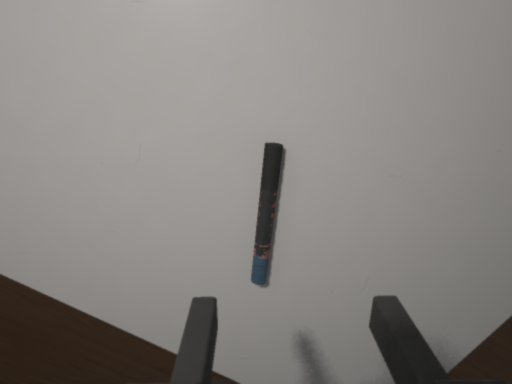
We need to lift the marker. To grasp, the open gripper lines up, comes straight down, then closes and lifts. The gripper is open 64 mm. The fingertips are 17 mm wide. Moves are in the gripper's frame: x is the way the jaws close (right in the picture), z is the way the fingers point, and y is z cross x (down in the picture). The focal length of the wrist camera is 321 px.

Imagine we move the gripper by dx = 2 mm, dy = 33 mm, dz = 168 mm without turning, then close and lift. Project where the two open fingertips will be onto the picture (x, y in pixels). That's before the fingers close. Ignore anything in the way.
[239, 216] and [306, 216]

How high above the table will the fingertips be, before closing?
6 mm

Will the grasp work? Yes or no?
Yes

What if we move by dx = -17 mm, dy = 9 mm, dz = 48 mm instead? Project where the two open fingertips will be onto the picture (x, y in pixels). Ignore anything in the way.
[197, 266] and [309, 266]

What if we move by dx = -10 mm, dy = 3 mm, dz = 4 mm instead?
[195, 310] and [343, 310]

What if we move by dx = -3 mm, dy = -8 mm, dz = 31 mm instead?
[217, 256] and [345, 256]

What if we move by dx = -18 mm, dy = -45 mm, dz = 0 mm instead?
[163, 213] and [336, 212]

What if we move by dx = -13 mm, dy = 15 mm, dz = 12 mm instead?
[194, 319] and [330, 318]

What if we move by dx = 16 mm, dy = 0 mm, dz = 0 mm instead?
[256, 312] and [408, 311]

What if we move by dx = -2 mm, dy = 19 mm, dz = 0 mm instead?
[215, 347] and [360, 346]

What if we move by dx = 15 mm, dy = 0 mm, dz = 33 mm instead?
[254, 267] and [377, 266]
